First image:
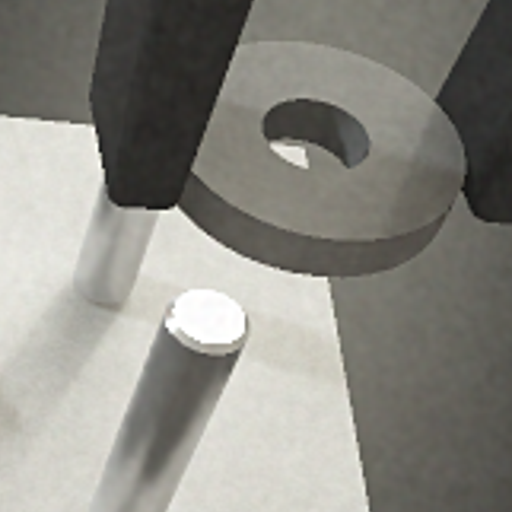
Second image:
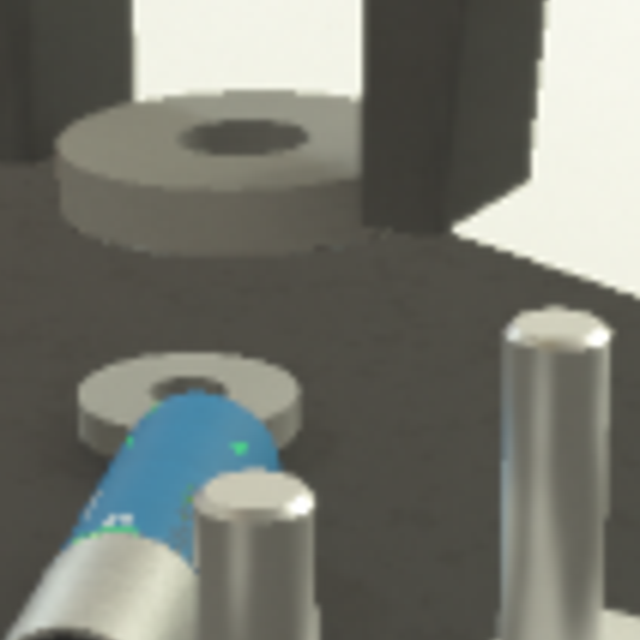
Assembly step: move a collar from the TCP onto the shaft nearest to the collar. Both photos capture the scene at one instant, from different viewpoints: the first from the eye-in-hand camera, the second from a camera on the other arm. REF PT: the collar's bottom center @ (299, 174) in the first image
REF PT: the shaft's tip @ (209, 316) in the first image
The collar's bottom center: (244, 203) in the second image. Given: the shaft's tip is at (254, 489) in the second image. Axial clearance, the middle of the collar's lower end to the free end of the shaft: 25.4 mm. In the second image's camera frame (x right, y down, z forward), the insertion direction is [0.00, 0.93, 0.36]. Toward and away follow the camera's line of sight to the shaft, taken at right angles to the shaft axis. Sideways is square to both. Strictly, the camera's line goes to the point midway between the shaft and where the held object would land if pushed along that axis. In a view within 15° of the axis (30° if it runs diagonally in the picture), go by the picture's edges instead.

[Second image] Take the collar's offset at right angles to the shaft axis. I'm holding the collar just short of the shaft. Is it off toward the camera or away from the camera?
It's off toward the camera.
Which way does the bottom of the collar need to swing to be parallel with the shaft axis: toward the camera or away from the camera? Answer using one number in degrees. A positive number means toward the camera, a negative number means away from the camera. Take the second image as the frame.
-1
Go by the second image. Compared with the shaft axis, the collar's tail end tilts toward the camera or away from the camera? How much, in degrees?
away, 1°
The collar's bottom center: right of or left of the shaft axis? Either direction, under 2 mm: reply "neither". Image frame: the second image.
neither
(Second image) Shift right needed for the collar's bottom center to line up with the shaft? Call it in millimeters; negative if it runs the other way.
0.4
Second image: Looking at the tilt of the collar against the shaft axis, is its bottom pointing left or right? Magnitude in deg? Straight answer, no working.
right, 1°
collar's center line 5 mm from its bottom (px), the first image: (314, 136)
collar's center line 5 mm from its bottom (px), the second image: (243, 140)
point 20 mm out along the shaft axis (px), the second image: (251, 255)
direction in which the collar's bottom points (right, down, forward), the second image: [0.01, 0.94, 0.35]
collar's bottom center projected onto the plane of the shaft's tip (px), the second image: (248, 505)
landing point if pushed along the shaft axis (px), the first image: (225, 337)
